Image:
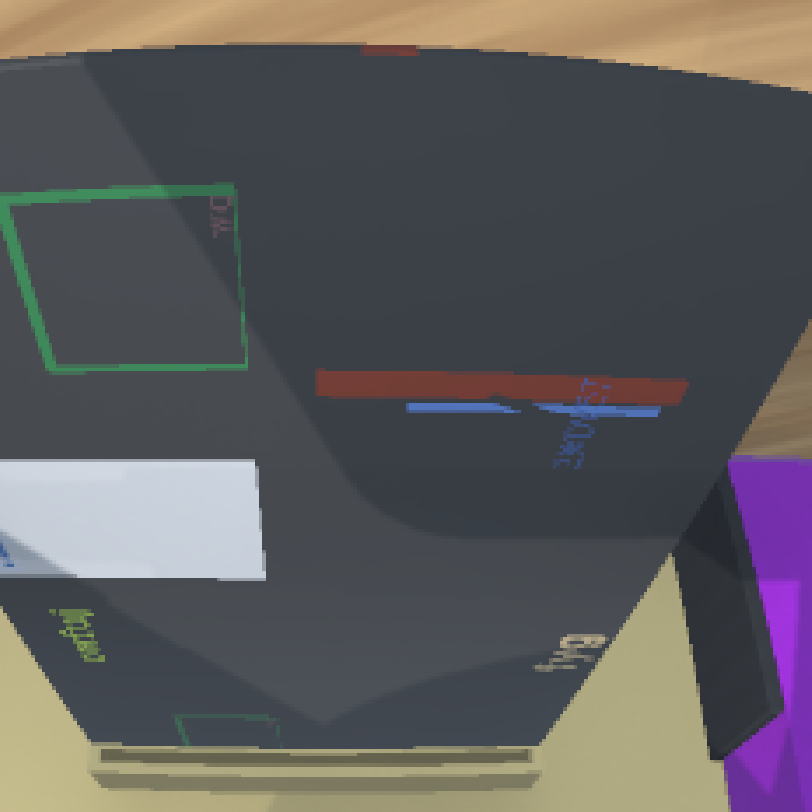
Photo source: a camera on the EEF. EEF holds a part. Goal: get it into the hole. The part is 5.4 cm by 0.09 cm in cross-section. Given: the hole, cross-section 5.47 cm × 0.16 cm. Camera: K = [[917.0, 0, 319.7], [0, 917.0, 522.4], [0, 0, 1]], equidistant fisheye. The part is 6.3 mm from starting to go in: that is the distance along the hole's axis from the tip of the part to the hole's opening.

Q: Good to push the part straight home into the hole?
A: Yes. It's lined up and straight, so guide it straight in.

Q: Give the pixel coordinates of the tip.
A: [315, 745]

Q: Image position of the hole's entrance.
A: [316, 758]

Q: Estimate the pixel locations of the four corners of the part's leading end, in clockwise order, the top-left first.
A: [103, 737], [527, 738], [528, 745], [102, 744]

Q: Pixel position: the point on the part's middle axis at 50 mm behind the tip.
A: [320, 522]

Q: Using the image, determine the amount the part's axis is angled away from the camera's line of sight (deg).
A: 18.0°

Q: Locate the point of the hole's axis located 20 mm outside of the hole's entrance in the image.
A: [315, 704]

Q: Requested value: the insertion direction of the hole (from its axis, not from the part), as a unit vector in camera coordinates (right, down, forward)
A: [0.00, 0.52, 0.85]

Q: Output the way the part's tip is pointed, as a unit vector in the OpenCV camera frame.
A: [-0.01, 0.53, 0.85]

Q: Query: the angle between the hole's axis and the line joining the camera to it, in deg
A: 16.7°

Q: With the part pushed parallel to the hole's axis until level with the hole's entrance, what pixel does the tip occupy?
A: [316, 760]
